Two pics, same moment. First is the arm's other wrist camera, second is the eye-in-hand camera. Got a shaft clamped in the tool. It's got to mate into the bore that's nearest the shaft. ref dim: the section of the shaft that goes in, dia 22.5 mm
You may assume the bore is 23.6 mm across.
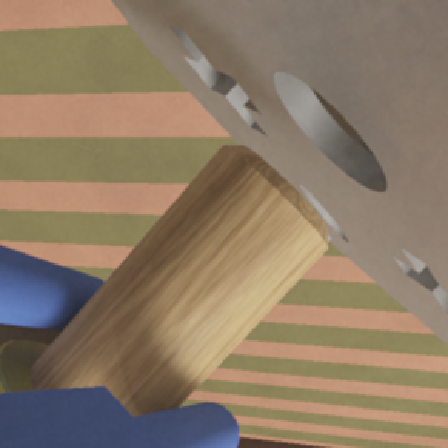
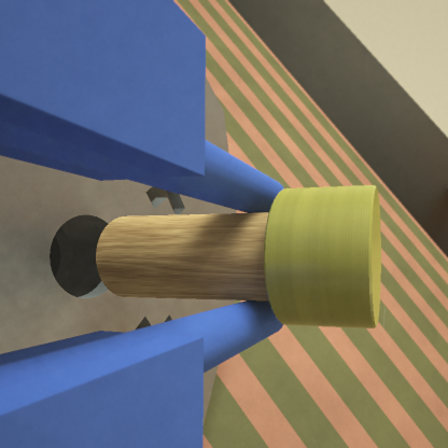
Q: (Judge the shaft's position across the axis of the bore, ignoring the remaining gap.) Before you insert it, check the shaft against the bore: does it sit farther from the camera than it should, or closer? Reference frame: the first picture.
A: Farther
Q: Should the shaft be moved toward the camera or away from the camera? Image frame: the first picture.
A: toward the camera
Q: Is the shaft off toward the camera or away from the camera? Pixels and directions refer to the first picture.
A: away from the camera
